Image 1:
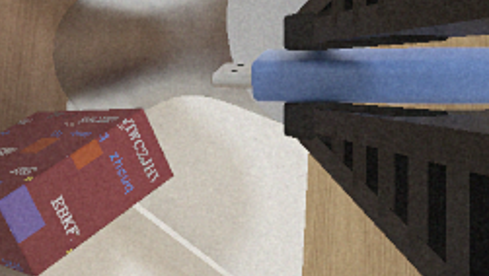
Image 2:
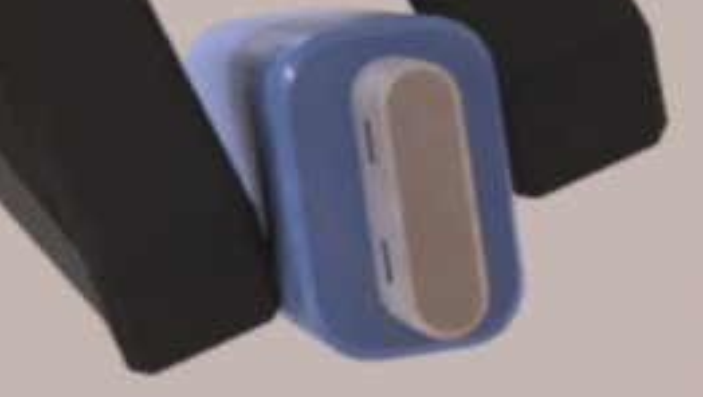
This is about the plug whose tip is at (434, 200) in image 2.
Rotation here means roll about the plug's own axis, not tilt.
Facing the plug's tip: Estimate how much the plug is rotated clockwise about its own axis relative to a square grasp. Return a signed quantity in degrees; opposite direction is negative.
16
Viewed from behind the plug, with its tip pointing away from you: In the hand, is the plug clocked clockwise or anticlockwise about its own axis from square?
anticlockwise
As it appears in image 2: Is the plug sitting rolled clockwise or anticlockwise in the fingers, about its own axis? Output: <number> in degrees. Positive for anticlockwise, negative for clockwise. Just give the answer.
-16
